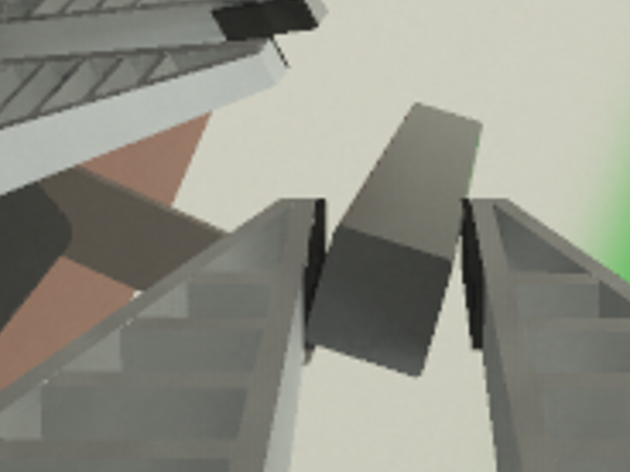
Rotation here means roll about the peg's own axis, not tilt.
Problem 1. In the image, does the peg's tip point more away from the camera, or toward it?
Away
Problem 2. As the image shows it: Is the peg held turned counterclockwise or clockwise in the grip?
Clockwise
